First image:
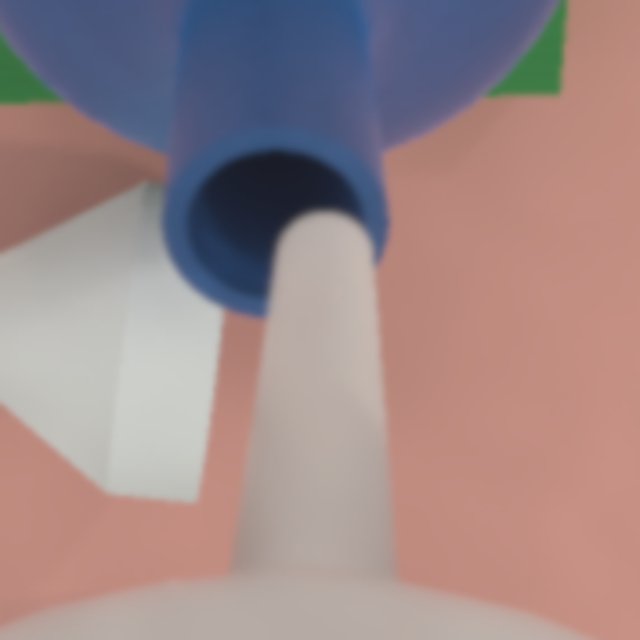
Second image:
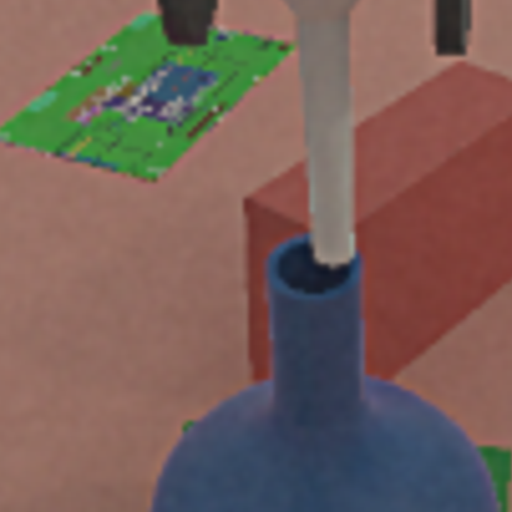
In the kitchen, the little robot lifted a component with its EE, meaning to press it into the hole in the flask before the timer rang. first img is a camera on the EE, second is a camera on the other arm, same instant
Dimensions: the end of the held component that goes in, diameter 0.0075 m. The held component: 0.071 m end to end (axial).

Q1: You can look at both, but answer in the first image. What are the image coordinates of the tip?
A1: (325, 257)

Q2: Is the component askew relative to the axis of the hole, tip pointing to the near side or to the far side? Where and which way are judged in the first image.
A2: Far side

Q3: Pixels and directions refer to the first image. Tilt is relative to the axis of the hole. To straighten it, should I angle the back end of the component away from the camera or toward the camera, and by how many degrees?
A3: Away from the camera, 10 degrees

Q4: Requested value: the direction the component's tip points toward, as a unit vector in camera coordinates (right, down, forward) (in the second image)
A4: [0.02, 0.85, 0.53]

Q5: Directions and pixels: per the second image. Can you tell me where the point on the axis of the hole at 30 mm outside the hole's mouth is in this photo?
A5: (308, 110)

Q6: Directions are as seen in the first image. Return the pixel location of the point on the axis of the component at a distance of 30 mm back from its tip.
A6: (315, 518)

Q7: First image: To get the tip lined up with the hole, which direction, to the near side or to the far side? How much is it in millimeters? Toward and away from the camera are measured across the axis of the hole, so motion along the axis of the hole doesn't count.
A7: Near side, 0.4 mm

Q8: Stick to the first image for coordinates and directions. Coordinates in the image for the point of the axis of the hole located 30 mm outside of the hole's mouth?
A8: (279, 558)

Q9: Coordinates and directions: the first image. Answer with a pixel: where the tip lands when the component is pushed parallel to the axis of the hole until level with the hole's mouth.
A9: (323, 229)

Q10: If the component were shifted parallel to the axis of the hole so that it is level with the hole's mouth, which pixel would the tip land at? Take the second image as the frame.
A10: (334, 269)

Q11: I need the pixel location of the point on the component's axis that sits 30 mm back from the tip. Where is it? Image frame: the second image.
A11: (325, 73)

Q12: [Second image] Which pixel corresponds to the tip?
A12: (333, 254)

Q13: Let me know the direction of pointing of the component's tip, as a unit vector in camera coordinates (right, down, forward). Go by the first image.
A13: [0.02, -0.32, 0.95]

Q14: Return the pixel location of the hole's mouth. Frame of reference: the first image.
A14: (275, 225)

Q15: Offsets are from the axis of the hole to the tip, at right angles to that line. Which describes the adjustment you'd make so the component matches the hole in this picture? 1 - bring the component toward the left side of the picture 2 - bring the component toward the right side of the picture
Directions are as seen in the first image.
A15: 1

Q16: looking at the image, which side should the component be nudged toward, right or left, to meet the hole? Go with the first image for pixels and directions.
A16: left

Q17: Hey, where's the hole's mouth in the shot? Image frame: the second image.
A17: (314, 266)

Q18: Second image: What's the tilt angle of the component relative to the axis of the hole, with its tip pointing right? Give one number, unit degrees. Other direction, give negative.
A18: 1
